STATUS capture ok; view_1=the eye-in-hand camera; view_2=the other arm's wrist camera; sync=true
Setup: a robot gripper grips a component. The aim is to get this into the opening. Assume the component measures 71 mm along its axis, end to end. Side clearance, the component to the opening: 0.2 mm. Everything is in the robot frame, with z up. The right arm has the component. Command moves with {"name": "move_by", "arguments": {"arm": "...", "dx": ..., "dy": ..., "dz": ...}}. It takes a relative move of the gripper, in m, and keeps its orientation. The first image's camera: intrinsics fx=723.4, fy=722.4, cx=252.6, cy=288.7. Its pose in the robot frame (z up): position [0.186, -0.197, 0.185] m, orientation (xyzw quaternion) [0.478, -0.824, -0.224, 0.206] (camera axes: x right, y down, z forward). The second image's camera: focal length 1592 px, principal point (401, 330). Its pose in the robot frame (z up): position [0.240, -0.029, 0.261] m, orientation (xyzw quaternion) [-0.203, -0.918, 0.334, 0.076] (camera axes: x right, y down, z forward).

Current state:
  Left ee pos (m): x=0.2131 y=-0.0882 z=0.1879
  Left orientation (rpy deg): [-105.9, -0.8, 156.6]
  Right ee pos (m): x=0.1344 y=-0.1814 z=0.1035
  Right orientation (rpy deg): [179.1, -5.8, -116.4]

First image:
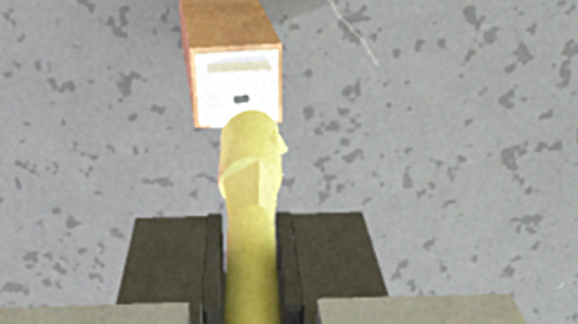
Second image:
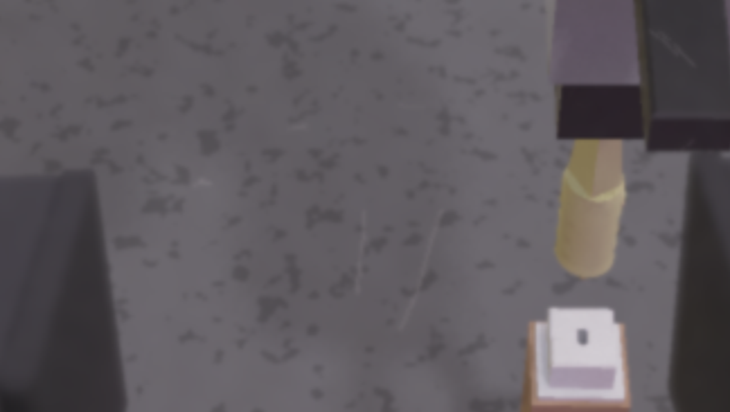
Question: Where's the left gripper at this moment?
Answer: x=0.2131 y=-0.0882 z=0.1879

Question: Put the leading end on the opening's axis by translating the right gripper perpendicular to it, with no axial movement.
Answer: {"name": "move_by", "arguments": {"arm": "right", "dx": -0.0019, "dy": 0.0004, "dz": 0.0000}}
